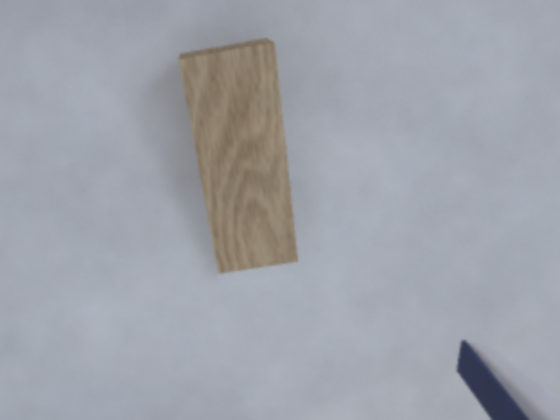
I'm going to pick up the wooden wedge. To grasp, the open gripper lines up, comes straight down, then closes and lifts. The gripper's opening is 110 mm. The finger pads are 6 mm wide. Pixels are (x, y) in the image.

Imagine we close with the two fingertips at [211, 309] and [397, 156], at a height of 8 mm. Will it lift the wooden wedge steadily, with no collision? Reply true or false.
false
